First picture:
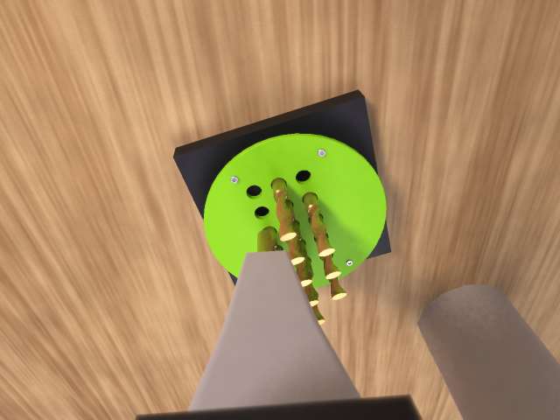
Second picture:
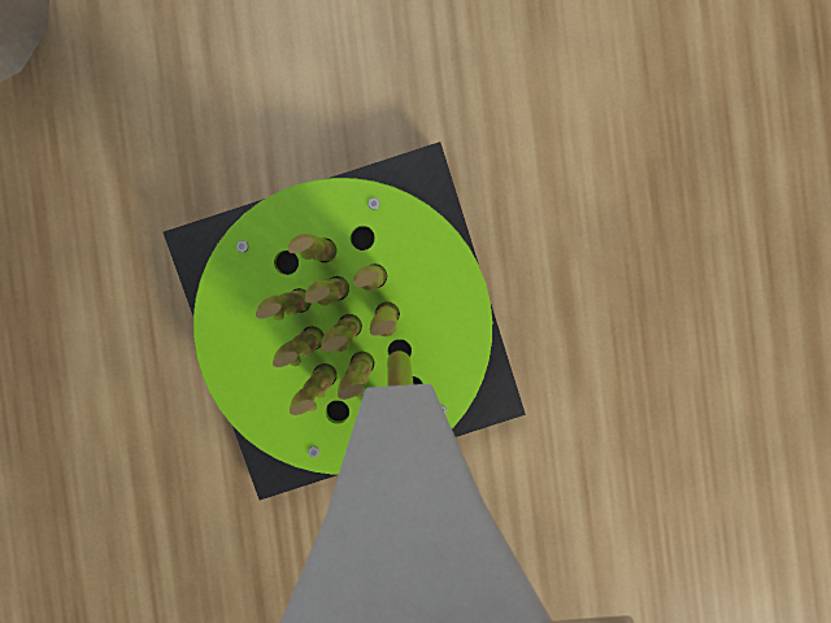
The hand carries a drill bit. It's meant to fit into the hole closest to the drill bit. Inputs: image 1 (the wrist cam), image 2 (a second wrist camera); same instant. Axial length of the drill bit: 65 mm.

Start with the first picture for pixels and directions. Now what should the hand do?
Swing the drill bit's back end 13° to the far side, pivoting on its leading end. Then push it straight in.
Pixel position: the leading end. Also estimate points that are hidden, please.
x=264, y=236
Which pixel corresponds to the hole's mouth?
x=262, y=213
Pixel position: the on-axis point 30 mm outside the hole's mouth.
x=264, y=244
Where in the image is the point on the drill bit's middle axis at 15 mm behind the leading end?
x=264, y=247
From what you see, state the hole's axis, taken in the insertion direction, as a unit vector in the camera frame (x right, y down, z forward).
[-0.08, -0.51, 0.86]
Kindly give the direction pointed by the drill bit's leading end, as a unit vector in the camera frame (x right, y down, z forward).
[-0.05, -0.31, 0.95]
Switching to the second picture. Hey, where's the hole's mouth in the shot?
x=399, y=351
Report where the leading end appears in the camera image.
x=398, y=361
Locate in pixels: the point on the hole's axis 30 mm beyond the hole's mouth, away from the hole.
x=399, y=364
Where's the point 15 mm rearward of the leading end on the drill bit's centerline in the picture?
x=400, y=380
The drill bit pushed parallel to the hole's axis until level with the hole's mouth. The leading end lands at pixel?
x=399, y=351
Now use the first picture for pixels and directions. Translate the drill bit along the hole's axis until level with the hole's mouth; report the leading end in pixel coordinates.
x=262, y=213
